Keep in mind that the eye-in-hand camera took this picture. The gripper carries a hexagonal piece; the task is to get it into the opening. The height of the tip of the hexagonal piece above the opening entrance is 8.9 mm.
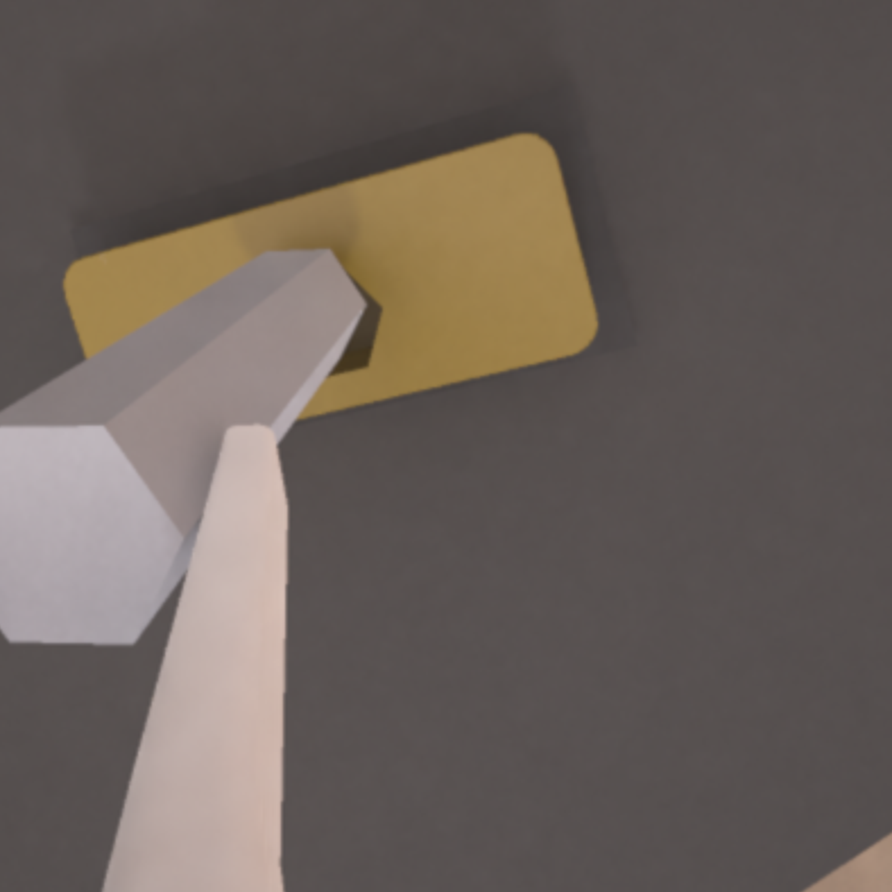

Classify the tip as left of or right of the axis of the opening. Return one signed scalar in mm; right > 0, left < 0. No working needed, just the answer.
-2.2
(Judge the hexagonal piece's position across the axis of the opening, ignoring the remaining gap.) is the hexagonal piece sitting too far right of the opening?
no
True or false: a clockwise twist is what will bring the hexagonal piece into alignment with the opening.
False
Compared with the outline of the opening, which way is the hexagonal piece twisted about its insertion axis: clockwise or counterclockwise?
It's twisted clockwise.
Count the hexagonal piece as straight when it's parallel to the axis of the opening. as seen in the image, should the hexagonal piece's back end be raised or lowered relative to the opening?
it should be raised.
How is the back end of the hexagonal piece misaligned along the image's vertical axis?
Tilted down
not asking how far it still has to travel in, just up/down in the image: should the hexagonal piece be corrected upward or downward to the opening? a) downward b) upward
a
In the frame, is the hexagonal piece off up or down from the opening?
up
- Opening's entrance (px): (323, 323)
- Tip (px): (302, 305)
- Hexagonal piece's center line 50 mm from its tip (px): (224, 379)
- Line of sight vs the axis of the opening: 17°
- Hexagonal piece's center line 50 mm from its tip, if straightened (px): (220, 365)
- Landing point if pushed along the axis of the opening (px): (312, 298)
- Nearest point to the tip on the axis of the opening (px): (313, 331)
